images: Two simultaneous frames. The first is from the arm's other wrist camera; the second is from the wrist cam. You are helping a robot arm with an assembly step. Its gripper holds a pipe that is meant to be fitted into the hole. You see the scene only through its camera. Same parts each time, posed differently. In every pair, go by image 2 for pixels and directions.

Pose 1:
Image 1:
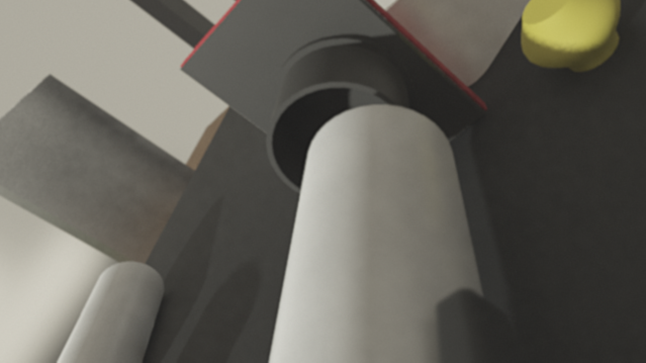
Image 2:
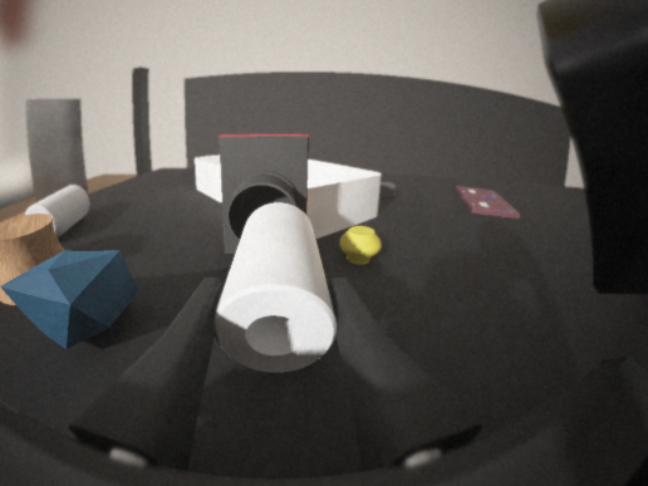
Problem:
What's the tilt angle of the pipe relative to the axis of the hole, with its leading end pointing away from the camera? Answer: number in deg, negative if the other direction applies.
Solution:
0
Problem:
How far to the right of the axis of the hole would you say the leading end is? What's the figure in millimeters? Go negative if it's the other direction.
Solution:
+9.7
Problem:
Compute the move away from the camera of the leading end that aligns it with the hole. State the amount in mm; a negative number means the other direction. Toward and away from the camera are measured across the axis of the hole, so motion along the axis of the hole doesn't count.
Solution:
-5.3
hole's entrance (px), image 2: (261, 217)
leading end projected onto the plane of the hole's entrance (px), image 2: (278, 227)
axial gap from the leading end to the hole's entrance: 12.4 mm

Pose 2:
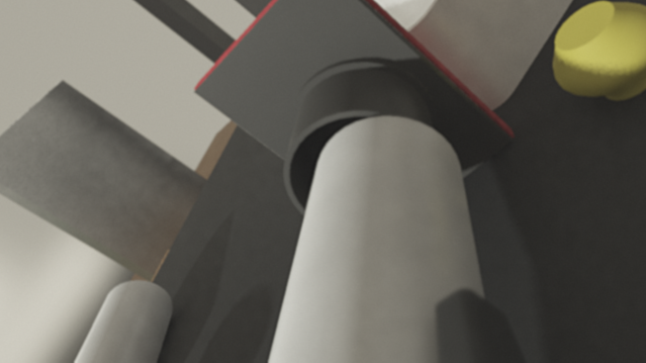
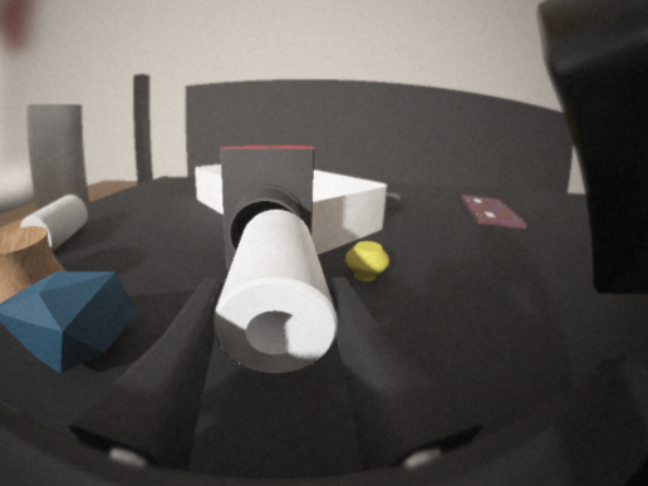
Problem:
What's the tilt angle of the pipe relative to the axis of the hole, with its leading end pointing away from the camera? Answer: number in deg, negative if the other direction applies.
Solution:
+3
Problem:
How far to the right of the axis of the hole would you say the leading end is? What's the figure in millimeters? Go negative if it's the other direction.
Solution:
+6.2
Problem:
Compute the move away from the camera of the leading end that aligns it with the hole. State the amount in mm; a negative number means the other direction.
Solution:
-3.5
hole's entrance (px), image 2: (265, 234)
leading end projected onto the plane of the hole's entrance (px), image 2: (276, 241)
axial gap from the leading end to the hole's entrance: 2.3 mm
